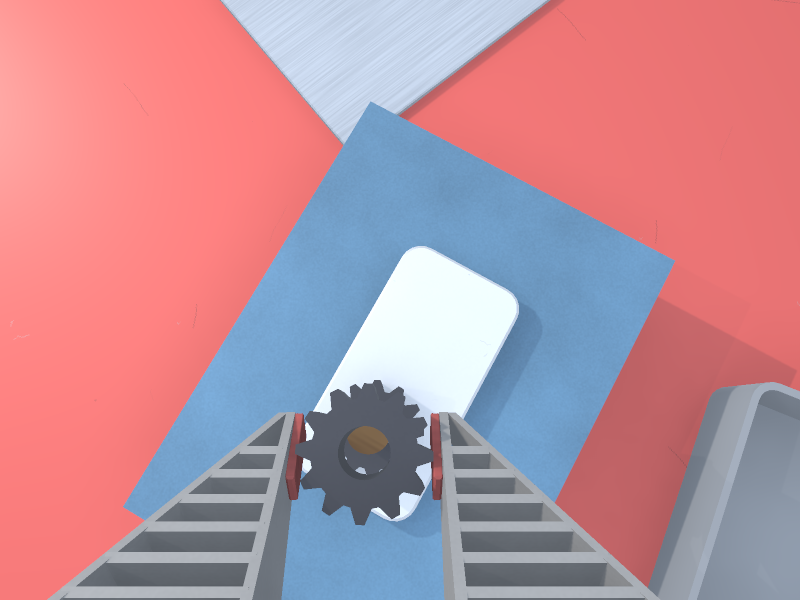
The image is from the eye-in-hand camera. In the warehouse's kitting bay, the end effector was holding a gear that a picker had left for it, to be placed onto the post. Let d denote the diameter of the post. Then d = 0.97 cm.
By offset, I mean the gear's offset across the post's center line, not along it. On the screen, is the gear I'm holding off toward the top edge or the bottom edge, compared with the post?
bottom
